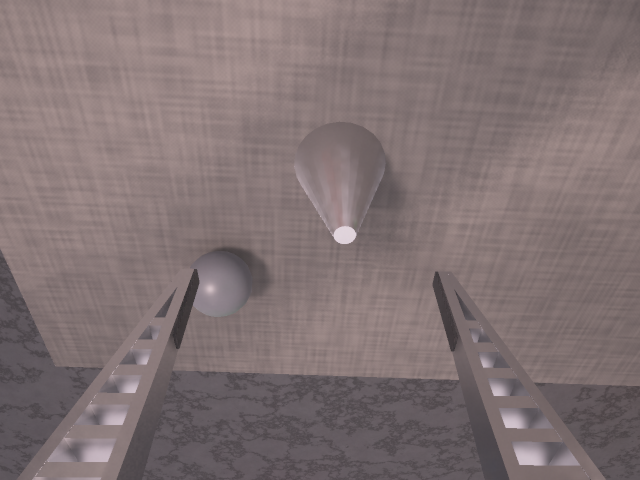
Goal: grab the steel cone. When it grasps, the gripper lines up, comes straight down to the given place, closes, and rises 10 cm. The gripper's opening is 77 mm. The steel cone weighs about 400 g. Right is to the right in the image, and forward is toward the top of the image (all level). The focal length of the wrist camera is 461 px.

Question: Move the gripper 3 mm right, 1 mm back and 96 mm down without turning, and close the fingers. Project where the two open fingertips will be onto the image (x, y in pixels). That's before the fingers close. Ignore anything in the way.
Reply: [245, 147] and [401, 149]

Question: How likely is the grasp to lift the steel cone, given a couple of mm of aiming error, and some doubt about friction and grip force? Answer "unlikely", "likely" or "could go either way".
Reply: unlikely

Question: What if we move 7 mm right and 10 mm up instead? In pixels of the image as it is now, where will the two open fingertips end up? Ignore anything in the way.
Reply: [214, 296] and [461, 298]

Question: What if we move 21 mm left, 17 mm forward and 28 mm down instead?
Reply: [147, 185] and [365, 188]
